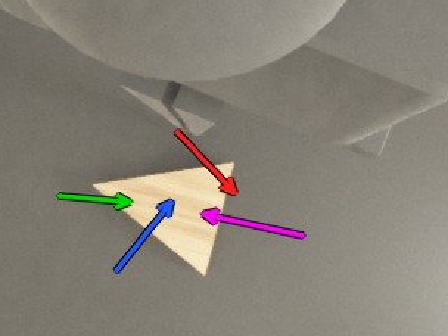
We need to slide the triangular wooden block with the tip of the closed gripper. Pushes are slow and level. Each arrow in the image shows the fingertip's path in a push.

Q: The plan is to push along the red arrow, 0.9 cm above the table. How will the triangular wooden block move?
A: It slides, and turns clockwise by about 25° (seen from above).
